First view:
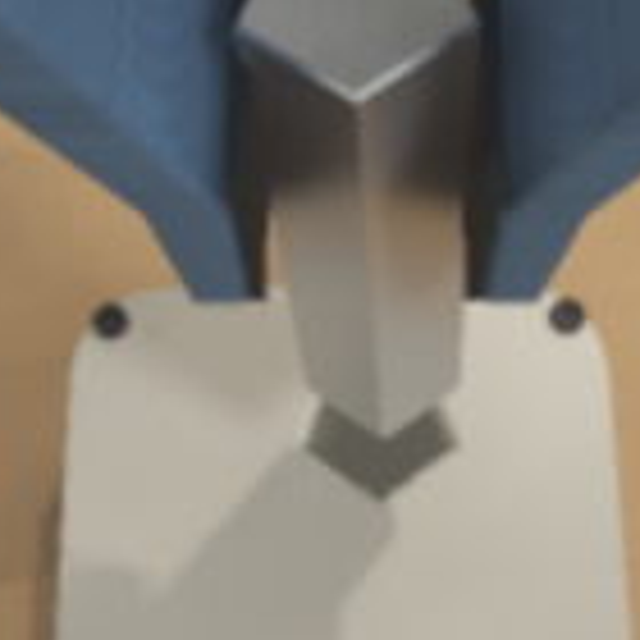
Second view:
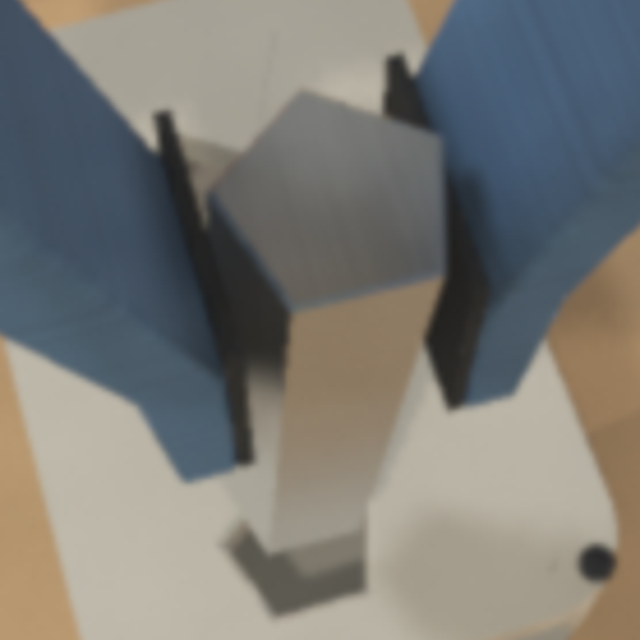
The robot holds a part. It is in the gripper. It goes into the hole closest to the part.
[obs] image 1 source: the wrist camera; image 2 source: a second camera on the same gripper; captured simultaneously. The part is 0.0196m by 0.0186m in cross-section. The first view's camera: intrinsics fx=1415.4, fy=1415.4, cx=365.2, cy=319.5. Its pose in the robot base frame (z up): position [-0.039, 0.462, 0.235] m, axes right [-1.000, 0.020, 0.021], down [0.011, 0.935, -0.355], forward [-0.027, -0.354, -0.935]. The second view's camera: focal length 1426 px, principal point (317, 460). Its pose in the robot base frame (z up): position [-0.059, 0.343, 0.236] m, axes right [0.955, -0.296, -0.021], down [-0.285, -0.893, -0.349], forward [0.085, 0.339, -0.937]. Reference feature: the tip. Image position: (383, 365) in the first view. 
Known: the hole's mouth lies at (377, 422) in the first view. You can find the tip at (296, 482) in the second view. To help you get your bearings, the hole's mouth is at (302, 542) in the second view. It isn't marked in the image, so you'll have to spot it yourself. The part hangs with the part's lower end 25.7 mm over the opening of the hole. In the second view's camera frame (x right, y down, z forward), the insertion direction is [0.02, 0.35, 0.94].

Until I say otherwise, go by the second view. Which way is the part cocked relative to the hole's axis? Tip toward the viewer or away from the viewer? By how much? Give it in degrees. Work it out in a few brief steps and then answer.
If it were straight, the part would be seen about 20° from end-on
It's seen about 17° from end-on
Its tail end leans 20 - 17 = 3° toward the viewer, so its tip points away from the viewer
=> Away, 3 deg
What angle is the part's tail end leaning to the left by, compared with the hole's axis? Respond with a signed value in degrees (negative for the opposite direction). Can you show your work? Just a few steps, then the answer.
Tip at (296, 482)
50 mm back along its center line: (318, 331)
If it were straight, that would be at (278, 308)
The difference has a component of 37.4 px to the right
At about 10.46 px/mm, that's 37.4 / 10.46 = 3.6 mm
Its tail end leans asin(3.6 / 50) = 4° that way, so its tip points to the left
=> -4
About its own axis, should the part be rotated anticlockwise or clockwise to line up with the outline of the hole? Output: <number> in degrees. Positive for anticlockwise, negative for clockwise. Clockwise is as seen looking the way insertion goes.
1
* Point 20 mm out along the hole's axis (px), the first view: (381, 378)
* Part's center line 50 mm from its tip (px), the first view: (369, 165)
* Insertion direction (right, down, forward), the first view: [-0.02, 0.35, 0.93]
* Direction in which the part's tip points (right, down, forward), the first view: [0.04, 0.42, 0.91]
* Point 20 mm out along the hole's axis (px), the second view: (298, 498)
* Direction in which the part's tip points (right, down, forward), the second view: [-0.06, 0.30, 0.95]
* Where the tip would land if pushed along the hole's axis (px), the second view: (302, 541)
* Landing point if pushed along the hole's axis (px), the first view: (377, 423)
